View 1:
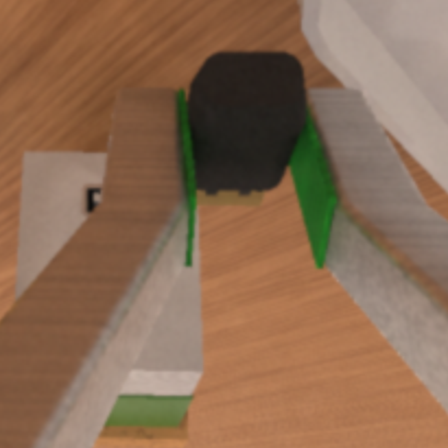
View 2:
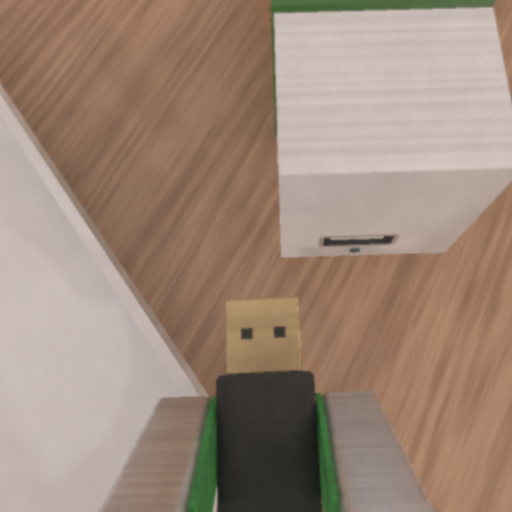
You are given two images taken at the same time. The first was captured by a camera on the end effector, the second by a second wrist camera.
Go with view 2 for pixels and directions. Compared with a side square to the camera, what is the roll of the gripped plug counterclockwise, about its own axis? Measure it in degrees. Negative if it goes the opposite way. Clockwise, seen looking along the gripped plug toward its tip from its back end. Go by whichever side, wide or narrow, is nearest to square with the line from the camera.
+2
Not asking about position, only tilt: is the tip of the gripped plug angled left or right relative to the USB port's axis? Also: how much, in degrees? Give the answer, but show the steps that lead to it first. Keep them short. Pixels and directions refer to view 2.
Tip at (262, 300)
30 mm back along its center line: (269, 497)
If it were straight, that would be at (266, 498)
The difference has a component of 2.8 px right
At about 6.61 px/mm, that's 2.8 / 6.61 = 0.4 mm
Its back end leans asin(0.4 / 30) = 1° that way, so its tip points left
=> Left, 1°
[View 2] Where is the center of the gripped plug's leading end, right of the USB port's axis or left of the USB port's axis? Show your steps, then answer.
Tip at (262, 300), USB port at (358, 240)
Gap along the axis ≈ 10.7 mm
Pushed straight in, it lands at (261, 239)
Its miss has a component of 96.3 px left
Scale that way ≈ 5.65 px/mm
Offset = 96.3 / 5.65 = 17.0 mm
=> Left
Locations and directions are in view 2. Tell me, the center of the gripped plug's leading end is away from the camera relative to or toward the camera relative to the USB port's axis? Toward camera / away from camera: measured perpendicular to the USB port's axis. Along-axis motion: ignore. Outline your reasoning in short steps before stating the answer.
View 2: tip at (262, 300), USB port at (358, 240)
View 1: tip at (224, 193), USB port at (120, 200)
Let g be the gap along the axis, d the offset away from view 2's camera, and s the offset to the right in view 2
s ≈ -17.0 mm
In view 2 it looks 8.8 mm out along the axis: 0.96 g + 0.29 d + 0.03 s = 8.8
In view 1 it looks 1.5 mm out along the axis: 0.36 g + 0.93 d - 0.06 s = 1.5
Solving: g = 10.8 mm, d = -3.7 mm
=> Toward
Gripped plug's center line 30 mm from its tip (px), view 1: (245, 107)
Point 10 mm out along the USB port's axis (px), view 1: (121, 179)
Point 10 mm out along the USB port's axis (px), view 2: (362, 295)
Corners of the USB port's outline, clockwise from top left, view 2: (324, 237), (395, 235), (390, 243), (322, 245)
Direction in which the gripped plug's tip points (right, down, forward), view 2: [-0.05, -0.95, 0.32]
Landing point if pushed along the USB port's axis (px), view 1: (217, 215)
